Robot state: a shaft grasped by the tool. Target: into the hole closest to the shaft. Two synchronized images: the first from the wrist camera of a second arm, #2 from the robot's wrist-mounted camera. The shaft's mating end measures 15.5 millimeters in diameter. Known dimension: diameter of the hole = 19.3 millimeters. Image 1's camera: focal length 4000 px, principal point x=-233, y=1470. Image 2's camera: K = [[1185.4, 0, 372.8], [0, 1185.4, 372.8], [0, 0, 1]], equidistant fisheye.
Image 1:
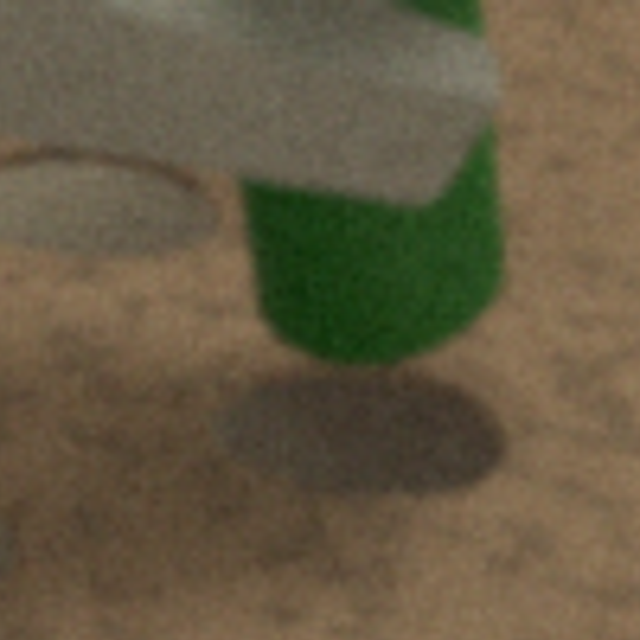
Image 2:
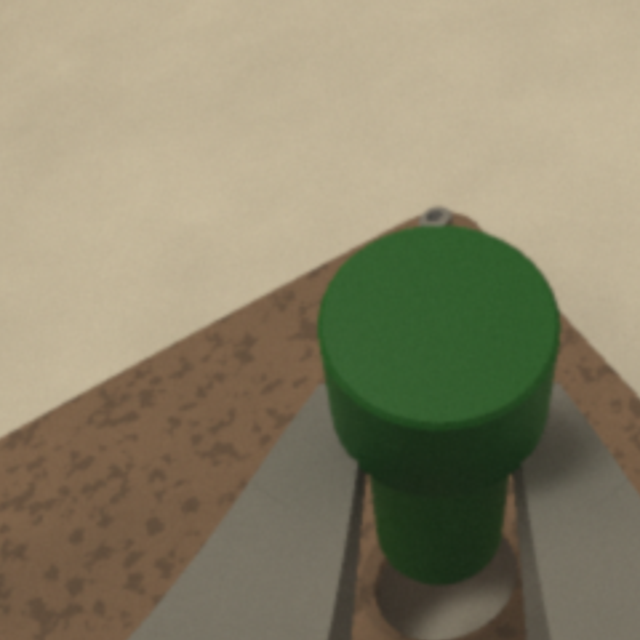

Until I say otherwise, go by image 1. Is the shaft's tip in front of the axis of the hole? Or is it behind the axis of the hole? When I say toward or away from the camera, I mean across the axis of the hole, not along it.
In front
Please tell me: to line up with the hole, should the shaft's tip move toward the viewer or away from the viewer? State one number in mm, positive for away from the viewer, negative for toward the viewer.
1.9
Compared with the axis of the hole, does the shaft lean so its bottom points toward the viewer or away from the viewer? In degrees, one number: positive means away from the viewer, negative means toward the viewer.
18
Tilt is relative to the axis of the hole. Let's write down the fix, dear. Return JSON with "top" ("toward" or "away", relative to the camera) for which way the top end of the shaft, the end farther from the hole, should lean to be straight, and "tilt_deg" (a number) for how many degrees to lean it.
{"top": "away", "tilt_deg": 18}
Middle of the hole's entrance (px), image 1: x=361, y=410
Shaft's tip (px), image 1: x=382, y=295
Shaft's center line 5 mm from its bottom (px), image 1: x=374, y=232
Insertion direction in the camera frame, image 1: [-0.04, 0.75, 0.66]
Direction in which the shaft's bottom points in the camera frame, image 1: [0.22, 0.53, 0.82]
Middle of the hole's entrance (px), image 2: x=442, y=572
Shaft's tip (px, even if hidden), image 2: x=439, y=530
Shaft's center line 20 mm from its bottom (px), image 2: x=439, y=458
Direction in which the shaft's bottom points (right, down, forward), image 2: [0.05, 0.50, 0.86]
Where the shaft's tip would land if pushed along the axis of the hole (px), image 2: x=457, y=570
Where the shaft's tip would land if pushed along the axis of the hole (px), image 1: x=363, y=424
